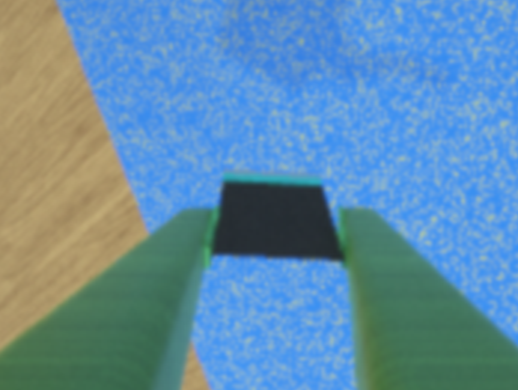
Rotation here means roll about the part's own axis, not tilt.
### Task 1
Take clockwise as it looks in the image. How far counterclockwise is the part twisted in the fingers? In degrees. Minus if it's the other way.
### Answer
-4

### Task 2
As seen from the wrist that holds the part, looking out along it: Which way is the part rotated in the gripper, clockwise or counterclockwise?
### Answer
clockwise

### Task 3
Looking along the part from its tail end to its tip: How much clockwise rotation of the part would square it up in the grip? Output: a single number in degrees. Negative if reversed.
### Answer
-4
